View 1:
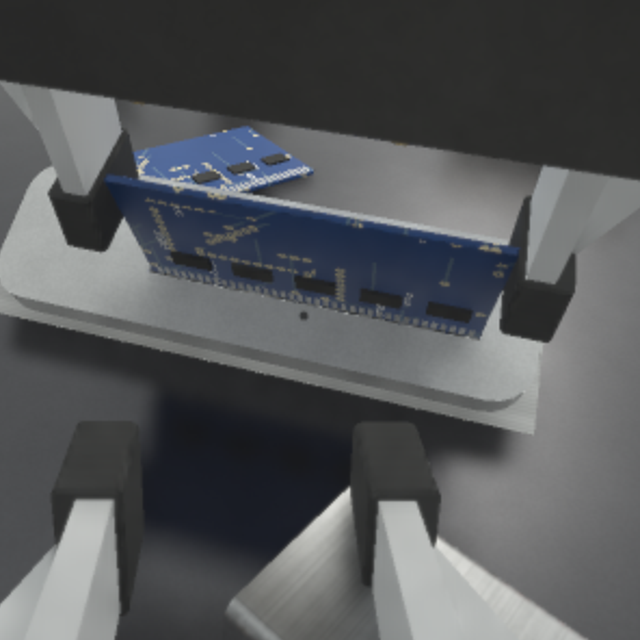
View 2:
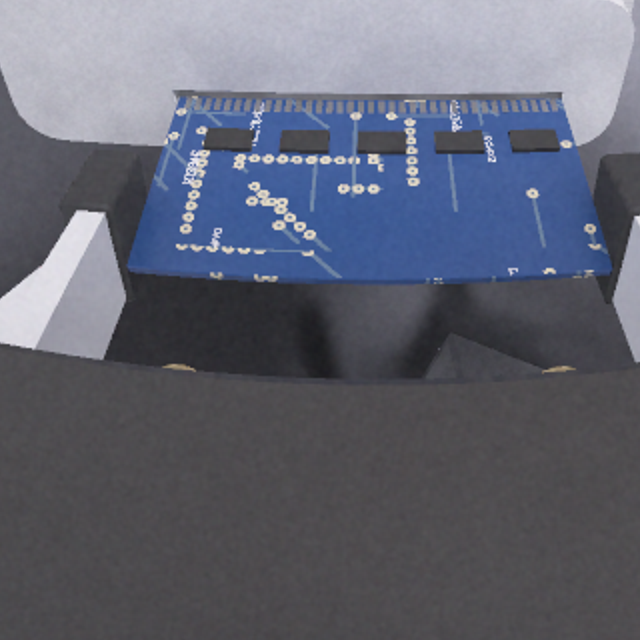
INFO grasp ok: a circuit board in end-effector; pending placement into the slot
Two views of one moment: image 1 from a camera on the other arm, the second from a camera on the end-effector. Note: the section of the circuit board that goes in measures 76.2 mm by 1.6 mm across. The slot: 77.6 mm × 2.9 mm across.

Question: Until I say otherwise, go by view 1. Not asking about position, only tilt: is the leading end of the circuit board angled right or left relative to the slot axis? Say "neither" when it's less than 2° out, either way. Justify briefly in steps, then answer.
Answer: Leading end at (309, 300)
30 mm back along its center line: (303, 242)
If it were straight, that would be at (303, 242)
The difference has a component of 0.1 px right
At about 5.15 px/mm, that's 0.1 / 5.15 = 0.0 mm
Its rear end leans asin(0.0 / 30) = 0° that way
Final answer: neither
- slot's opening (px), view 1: (308, 298)
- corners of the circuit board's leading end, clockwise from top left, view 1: (161, 266), (472, 330), (471, 336), (159, 272)
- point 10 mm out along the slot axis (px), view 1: (306, 281)
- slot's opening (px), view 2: (368, 100)
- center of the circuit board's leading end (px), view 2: (370, 102)
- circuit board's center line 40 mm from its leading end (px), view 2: (369, 270)
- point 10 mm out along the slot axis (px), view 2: (368, 135)
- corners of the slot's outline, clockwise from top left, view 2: (176, 90), (561, 92), (558, 104), (178, 101)
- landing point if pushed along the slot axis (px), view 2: (370, 102)
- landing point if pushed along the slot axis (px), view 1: (309, 300)
